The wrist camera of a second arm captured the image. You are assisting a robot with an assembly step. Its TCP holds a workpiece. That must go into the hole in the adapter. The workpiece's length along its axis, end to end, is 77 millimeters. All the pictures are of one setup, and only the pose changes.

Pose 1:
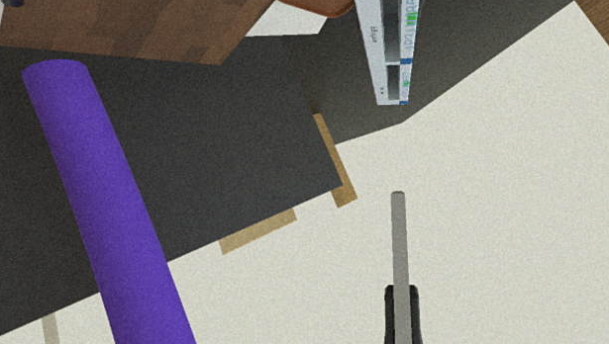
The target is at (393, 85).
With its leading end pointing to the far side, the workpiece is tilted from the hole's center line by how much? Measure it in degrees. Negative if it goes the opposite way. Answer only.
0
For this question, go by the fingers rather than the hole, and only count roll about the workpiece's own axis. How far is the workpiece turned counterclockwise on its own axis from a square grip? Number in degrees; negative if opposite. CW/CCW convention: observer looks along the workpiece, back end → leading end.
0
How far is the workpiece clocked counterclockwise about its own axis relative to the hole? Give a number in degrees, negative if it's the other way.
0
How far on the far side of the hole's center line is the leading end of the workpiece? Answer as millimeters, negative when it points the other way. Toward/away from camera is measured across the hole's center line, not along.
0.0
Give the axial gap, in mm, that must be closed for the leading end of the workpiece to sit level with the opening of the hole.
62.3 mm

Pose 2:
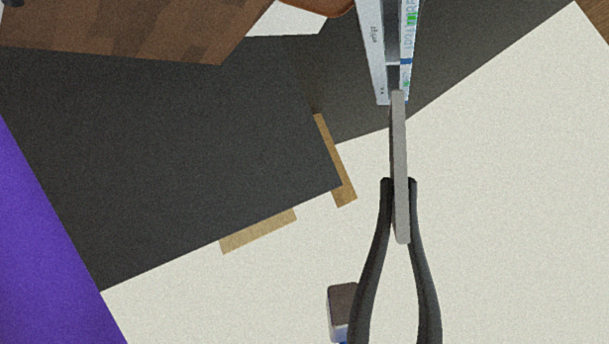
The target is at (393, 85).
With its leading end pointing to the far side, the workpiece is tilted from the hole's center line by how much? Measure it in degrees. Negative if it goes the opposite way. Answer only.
-4
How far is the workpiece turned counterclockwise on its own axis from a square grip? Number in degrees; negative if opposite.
16
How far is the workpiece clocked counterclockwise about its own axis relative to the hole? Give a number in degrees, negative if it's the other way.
-3
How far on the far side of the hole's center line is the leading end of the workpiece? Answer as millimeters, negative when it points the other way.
8.0
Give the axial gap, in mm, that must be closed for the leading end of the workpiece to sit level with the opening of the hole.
7.9 mm

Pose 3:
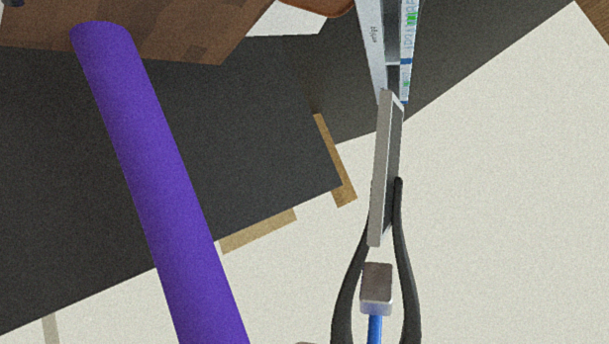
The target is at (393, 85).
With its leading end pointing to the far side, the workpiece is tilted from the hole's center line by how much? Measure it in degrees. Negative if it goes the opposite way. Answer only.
-9
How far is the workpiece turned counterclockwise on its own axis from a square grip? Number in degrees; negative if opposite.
7
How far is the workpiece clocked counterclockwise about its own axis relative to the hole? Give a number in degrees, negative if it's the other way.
7
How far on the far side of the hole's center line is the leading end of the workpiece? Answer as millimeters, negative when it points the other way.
0.4
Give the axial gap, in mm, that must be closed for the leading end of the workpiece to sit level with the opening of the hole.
8.3 mm

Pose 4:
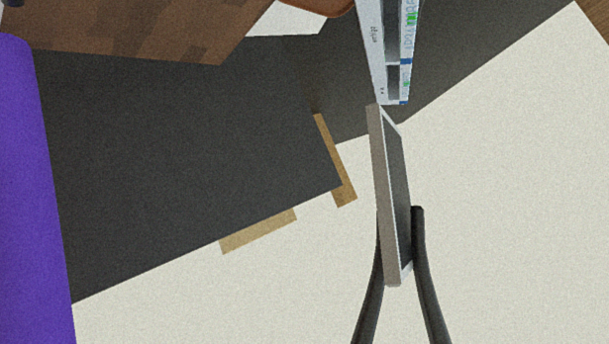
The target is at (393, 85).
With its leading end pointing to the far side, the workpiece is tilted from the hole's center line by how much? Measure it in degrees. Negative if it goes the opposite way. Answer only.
3
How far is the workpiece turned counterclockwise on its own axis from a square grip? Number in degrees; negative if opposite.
22
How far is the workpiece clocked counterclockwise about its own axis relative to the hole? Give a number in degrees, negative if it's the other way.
11
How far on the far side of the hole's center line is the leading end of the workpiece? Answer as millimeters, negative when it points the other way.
-7.1
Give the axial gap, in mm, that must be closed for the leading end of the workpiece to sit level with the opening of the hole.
23.0 mm

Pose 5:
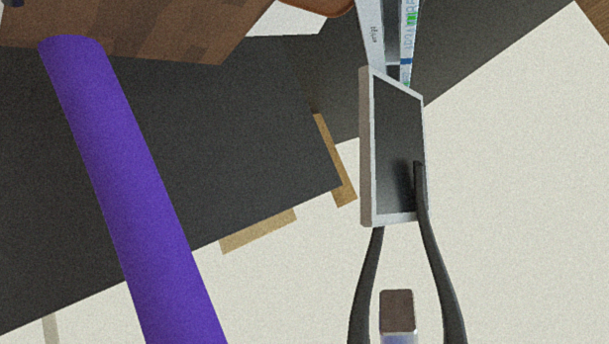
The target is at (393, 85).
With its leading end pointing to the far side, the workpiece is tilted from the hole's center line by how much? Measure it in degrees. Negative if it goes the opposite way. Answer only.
1
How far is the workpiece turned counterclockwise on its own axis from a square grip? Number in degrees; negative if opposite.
31
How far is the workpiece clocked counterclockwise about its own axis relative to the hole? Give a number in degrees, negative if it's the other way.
31
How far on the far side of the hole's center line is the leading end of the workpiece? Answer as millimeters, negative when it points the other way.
-7.0
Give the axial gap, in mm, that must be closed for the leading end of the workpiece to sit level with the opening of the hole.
0.6 mm

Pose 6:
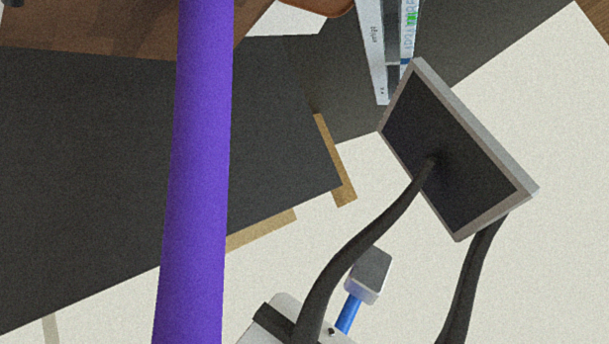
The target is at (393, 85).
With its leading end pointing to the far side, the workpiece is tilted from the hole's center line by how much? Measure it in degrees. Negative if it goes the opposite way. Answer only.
11
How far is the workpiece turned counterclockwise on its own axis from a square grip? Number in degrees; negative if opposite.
-5
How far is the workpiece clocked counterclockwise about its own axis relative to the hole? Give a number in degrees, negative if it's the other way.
-27
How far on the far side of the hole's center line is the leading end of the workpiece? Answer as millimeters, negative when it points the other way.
-14.5
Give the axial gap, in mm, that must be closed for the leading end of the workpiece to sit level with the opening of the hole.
11.9 mm

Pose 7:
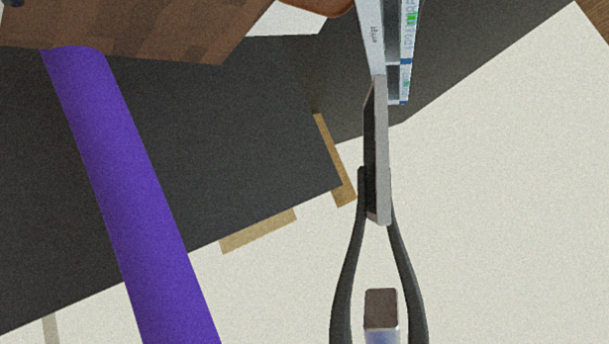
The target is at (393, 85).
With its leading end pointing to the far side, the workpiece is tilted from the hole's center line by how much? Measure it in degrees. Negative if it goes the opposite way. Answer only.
0
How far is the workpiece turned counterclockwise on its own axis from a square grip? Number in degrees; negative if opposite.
-13
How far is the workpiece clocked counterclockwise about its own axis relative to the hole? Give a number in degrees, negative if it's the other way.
-13
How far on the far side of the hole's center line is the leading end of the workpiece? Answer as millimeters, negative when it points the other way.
7.9
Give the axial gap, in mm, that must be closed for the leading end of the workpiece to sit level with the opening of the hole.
0.9 mm

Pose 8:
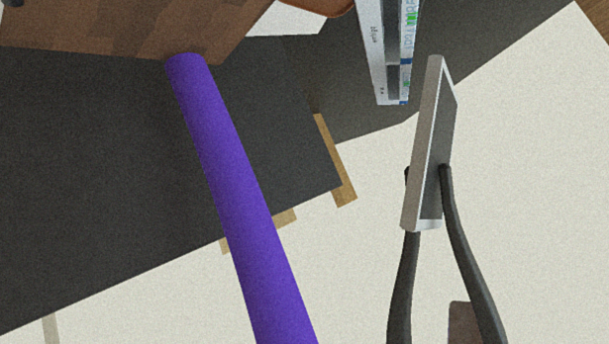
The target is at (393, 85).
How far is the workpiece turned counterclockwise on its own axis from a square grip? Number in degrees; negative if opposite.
0
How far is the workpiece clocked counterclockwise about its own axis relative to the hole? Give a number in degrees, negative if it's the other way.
18
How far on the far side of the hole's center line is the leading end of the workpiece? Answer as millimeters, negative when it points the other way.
-14.3
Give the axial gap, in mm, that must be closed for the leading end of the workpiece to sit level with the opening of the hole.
4.5 mm
